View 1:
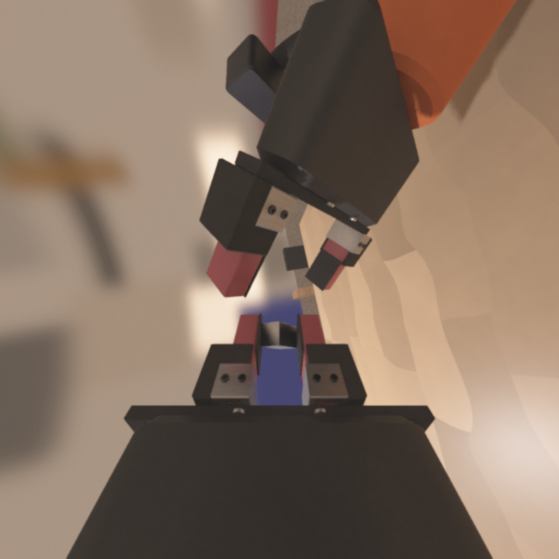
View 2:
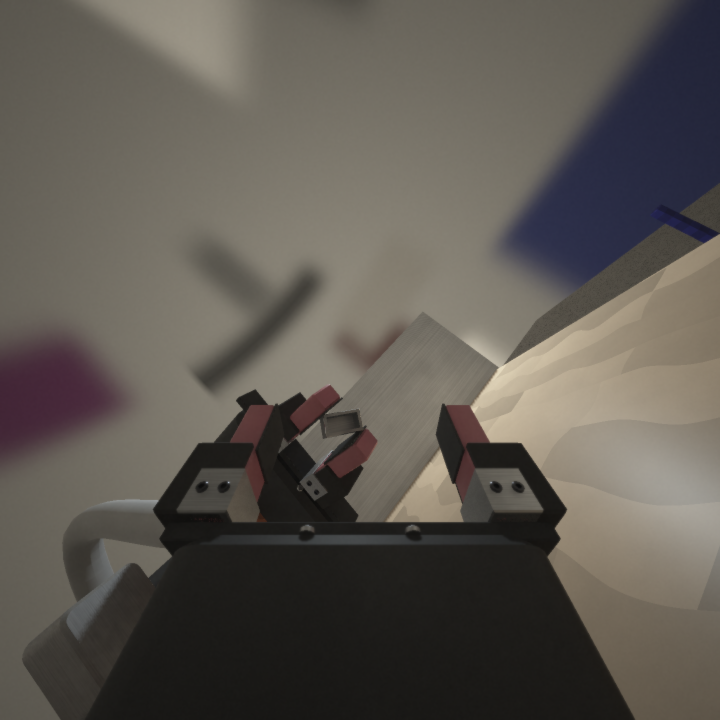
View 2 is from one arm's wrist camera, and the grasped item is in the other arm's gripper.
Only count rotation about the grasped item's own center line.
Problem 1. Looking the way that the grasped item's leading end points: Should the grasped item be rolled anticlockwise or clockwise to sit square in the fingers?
Clockwise
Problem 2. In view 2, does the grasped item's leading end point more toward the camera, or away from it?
Toward
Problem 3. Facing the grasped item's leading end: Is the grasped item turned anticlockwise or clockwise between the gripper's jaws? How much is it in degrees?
Clockwise, 31 degrees
